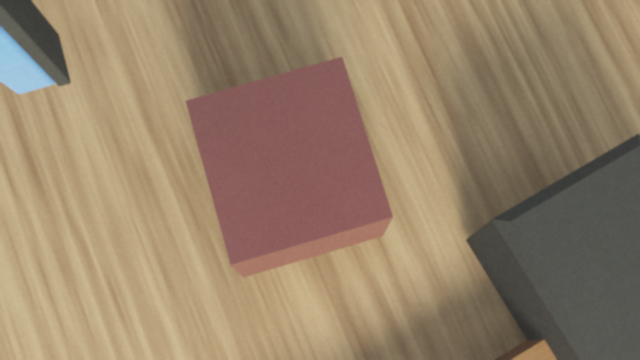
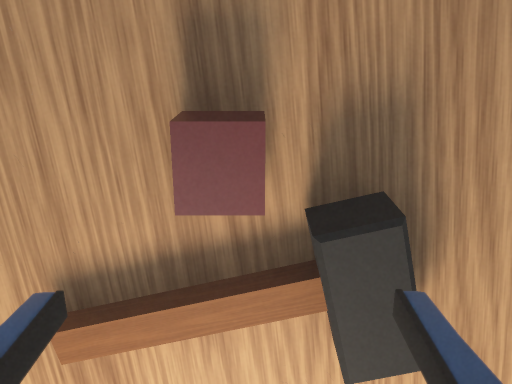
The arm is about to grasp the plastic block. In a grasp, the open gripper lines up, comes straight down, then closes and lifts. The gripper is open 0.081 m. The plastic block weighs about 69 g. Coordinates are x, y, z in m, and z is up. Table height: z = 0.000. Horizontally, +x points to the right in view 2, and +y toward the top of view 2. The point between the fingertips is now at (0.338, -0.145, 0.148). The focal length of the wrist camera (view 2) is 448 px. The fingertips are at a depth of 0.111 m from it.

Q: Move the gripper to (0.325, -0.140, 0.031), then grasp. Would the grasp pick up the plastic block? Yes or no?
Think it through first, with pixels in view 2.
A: Open fingertips: (134, 165) and (299, 164)
Their height above the table: 0.031 m
Way in: clear.
The fingers overlap it by 0.005 m from their tips.
Width at the pads: 0.044 m
Once gripped, the pads press on it head-on.
Weight: about 69 g
Center of mass: (221, 160), 0.001 m horizontally from the middle of where it's gripped
The pads can hold that.
Answer: Yes

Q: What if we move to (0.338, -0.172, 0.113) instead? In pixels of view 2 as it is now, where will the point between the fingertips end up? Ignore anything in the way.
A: (237, 316)

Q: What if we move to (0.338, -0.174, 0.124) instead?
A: (235, 340)

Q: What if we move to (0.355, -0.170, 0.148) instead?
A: (293, 382)

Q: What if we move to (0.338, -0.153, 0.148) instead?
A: (230, 328)

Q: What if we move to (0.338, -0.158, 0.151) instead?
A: (229, 353)

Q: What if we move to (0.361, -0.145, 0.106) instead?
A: (303, 235)

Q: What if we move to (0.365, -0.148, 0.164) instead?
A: (349, 353)
